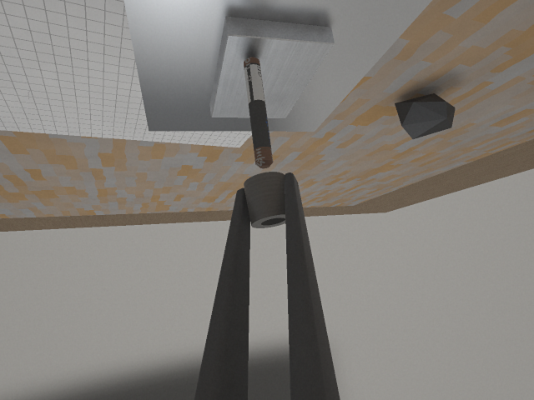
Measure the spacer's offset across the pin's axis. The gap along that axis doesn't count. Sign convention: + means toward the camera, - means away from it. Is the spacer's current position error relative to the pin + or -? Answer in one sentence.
The error is +.
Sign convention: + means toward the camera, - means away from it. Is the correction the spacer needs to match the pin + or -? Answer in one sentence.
The correction is -.
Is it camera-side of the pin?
Yes.
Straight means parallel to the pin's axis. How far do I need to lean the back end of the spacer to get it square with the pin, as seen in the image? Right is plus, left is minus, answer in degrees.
-5°
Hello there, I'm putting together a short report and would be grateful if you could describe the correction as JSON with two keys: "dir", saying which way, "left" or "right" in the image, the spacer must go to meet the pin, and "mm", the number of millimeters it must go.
{"dir": "right", "mm": 1}
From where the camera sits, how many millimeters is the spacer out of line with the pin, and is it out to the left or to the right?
1 mm, to the left
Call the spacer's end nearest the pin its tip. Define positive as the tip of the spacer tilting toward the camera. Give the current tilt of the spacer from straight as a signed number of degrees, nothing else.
-5
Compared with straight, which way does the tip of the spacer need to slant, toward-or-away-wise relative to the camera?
Toward the camera
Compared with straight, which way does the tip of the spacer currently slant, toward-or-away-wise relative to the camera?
Away from the camera
